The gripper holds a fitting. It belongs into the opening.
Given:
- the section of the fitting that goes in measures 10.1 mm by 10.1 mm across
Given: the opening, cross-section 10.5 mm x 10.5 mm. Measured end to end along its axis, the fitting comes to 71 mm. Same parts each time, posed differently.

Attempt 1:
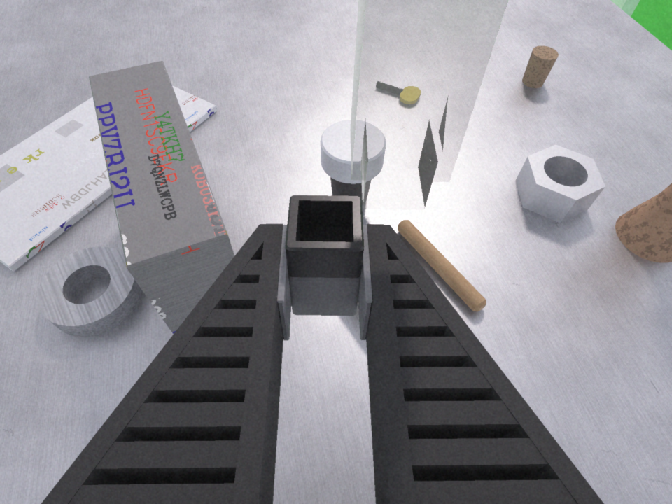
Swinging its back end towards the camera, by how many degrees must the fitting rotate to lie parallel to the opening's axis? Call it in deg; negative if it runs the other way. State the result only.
-2
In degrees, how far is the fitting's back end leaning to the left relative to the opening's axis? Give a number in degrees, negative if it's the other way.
-1
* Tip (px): [391, 188]
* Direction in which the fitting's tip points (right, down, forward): [-0.03, 0.60, 0.80]

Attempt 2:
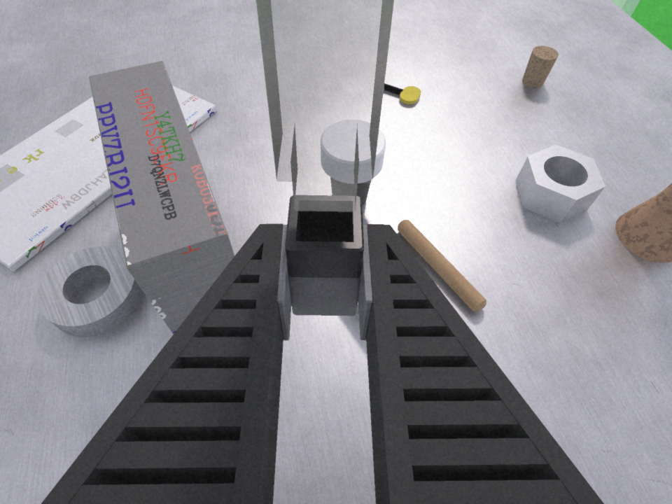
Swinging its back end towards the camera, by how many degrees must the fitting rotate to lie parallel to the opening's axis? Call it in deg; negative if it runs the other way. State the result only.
0
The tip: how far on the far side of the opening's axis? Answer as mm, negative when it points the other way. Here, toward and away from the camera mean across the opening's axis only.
0.0
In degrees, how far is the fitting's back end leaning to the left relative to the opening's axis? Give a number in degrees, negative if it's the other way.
0
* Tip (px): [325, 191]
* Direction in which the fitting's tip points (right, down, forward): [-0.02, 0.63, 0.78]

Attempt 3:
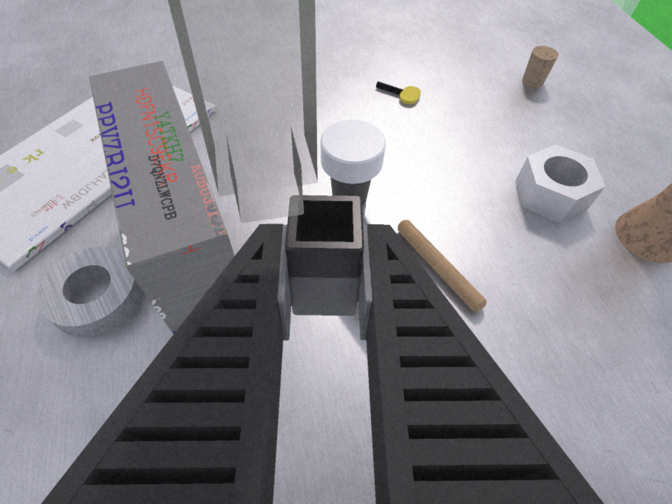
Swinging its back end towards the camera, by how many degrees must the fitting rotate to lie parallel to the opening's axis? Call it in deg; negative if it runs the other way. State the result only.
0
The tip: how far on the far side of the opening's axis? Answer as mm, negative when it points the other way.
-1.5
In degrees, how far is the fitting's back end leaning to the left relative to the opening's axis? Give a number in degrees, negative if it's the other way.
0
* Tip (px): [269, 198]
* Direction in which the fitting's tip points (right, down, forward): [-0.02, 0.63, 0.78]

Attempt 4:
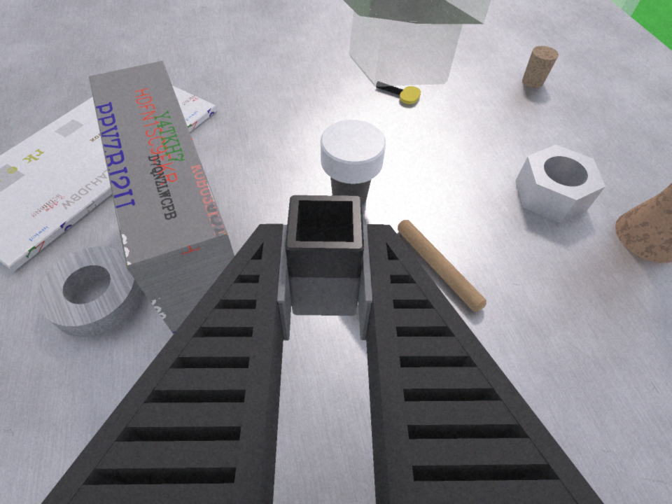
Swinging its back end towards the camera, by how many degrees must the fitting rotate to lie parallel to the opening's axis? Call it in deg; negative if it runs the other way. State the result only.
+8
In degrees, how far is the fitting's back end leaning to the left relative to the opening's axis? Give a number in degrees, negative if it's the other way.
-3
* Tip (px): [395, 70]
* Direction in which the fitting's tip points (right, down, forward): [-0.09, 0.72, 0.68]

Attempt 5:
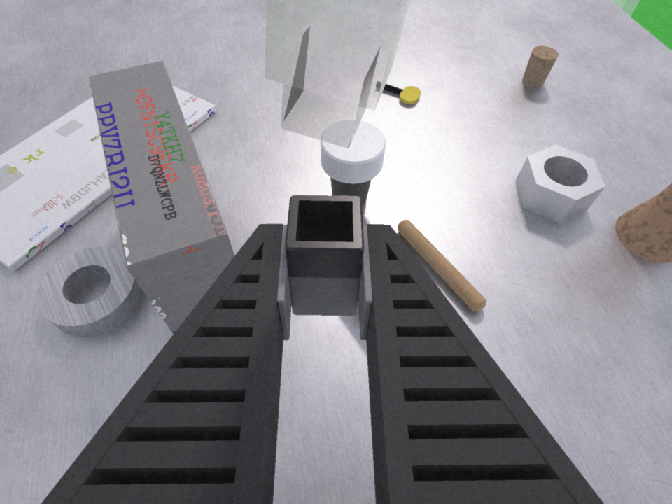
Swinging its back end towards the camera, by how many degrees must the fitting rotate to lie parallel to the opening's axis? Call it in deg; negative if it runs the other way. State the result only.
+1
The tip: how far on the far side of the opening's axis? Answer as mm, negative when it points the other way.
-0.1
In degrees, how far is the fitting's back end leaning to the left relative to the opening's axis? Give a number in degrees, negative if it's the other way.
-8
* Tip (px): [324, 120]
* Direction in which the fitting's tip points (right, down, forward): [-0.15, 0.63, 0.76]
